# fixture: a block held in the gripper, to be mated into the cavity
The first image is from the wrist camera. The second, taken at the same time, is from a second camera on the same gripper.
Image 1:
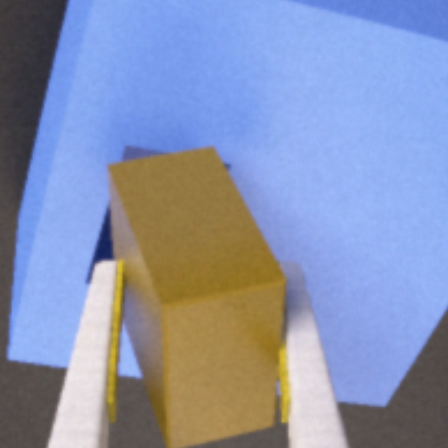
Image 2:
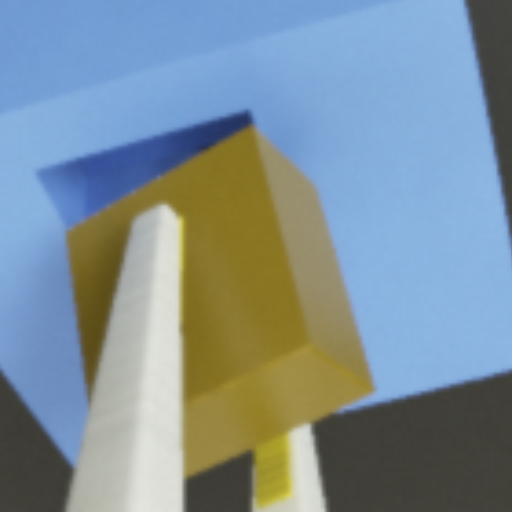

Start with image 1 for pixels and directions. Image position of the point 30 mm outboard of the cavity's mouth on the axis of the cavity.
[164, 352]
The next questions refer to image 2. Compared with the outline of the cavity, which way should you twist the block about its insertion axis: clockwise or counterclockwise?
Twist it clockwise.
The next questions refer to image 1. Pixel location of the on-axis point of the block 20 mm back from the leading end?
[196, 307]
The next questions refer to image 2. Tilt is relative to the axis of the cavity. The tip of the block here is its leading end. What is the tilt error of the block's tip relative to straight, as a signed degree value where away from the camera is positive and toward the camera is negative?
-9°
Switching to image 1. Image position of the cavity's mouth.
[154, 226]
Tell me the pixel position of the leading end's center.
[162, 228]
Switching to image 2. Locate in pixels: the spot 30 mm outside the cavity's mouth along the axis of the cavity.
[165, 346]
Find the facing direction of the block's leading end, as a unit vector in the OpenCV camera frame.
[-0.18, -0.81, 0.56]
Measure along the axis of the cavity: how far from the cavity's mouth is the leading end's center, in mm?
5.5 mm
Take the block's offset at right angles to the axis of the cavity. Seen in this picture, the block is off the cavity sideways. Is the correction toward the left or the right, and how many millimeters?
Toward the left, 4.1 mm
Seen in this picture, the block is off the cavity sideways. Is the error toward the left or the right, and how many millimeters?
Toward the right, 4.1 mm
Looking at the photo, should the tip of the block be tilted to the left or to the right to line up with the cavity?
To the right.
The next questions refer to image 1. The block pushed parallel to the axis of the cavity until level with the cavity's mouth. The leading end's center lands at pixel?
[160, 208]
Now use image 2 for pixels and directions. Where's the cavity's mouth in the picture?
[161, 186]
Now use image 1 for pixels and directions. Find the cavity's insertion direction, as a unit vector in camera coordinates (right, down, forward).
[-0.09, -0.66, 0.75]
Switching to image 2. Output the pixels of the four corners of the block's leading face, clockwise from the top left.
[69, 227], [250, 125], [310, 182], [138, 274]
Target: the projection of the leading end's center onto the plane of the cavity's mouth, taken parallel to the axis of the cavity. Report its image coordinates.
[189, 178]
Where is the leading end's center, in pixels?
[190, 205]
